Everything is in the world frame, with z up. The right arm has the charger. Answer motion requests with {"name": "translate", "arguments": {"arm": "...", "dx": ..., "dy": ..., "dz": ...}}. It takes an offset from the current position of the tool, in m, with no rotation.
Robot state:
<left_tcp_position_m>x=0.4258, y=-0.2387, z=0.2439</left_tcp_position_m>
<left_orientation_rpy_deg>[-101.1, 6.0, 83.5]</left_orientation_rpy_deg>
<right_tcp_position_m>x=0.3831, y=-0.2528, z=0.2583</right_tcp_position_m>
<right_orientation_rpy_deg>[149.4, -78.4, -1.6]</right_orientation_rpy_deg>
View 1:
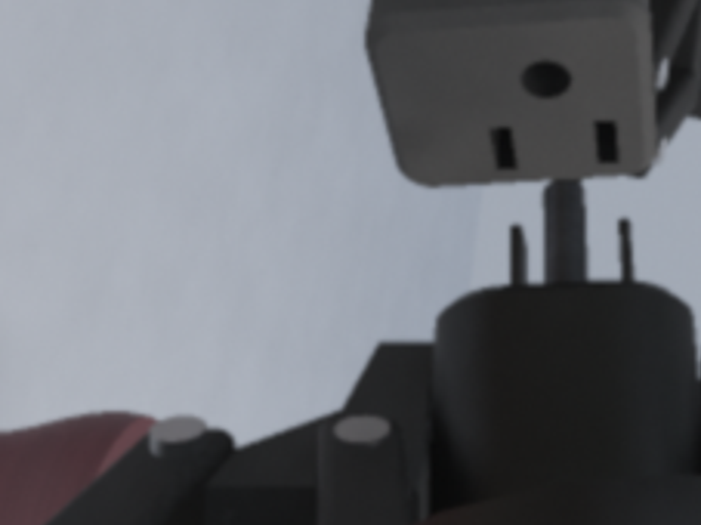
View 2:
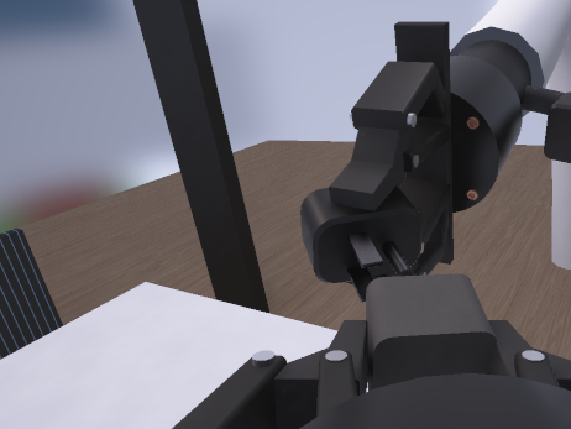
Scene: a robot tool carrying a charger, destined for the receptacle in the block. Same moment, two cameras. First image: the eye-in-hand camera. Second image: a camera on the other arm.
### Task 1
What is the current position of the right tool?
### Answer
x=0.3831, y=-0.2528, z=0.2583
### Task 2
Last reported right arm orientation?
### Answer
[149.4, -78.4, -1.6]
